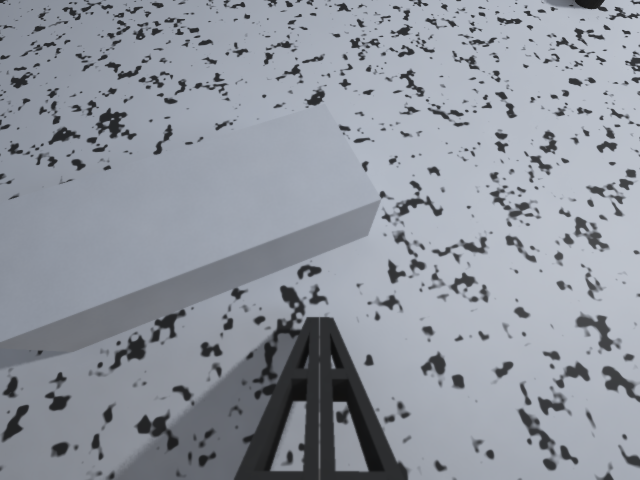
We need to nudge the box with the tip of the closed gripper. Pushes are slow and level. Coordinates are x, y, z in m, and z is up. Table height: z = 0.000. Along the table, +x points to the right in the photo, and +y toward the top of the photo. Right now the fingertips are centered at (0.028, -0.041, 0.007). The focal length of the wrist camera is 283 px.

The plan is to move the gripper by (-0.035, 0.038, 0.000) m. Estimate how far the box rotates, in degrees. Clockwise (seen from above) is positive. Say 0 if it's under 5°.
-8

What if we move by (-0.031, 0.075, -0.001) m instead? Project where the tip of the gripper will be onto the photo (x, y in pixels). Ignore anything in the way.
(256, 167)
